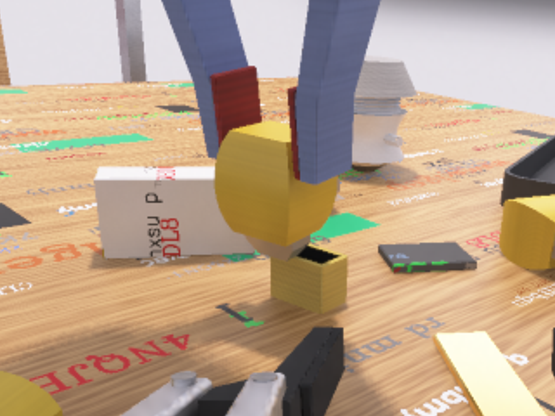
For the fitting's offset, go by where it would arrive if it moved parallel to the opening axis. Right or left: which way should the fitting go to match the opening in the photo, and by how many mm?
Right, 10.3 mm

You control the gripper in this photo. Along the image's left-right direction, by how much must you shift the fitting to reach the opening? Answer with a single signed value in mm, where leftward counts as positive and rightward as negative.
-10.3 mm

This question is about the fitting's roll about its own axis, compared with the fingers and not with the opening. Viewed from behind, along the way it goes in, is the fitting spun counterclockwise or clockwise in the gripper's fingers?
counterclockwise

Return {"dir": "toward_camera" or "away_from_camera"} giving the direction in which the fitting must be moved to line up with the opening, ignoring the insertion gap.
{"dir": "away_from_camera"}

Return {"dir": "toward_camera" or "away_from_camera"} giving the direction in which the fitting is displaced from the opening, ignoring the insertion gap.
{"dir": "toward_camera"}

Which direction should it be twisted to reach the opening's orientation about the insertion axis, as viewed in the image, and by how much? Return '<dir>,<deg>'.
clockwise,6

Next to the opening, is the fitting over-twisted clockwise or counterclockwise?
counterclockwise
